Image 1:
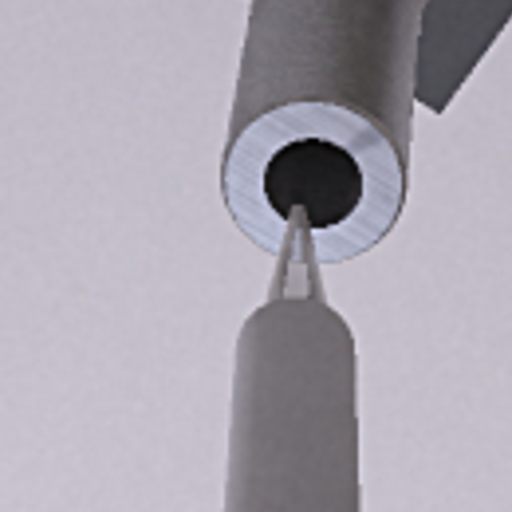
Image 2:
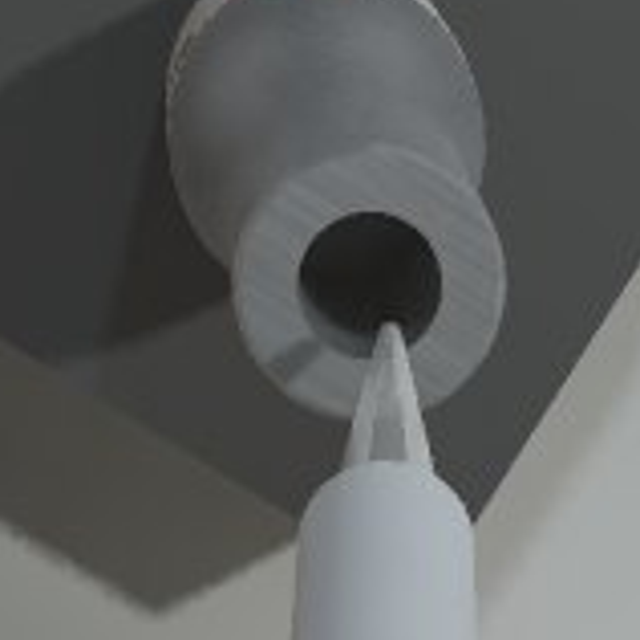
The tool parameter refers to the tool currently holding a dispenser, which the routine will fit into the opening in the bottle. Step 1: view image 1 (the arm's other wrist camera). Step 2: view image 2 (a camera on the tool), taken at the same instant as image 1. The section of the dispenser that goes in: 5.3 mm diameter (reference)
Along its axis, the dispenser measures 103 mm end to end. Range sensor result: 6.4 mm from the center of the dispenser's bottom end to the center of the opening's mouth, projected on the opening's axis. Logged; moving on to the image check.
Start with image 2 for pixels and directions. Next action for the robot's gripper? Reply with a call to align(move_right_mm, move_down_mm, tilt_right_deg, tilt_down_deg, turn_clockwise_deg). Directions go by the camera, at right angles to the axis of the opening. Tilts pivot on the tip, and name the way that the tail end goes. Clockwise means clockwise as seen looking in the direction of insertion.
align(-0.7, -1.2, 3, -9, 0)
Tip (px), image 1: (298, 211)
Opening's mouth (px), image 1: (313, 184)
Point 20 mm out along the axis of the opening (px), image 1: (294, 326)
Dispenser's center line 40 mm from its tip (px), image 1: (293, 440)
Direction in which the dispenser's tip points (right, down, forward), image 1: [0.01, -0.51, 0.86]
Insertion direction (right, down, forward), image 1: [0.07, -0.64, 0.77]
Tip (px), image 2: (389, 333)
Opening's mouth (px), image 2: (369, 286)
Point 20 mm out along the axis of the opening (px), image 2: (390, 358)
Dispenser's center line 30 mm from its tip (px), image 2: (384, 574)
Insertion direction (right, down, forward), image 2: [-0.04, -0.36, 0.93]
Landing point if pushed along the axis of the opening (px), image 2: (383, 311)
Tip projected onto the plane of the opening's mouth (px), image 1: (304, 168)

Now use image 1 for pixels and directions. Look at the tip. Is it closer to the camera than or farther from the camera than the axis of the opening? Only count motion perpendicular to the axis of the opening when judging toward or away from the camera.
Closer

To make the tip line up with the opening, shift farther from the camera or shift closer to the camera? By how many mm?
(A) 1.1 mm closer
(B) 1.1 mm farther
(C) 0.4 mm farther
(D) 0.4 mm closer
B

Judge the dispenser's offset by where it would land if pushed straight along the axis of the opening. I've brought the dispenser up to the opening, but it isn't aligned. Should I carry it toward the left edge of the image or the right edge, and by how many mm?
The right edge, 0.8 mm
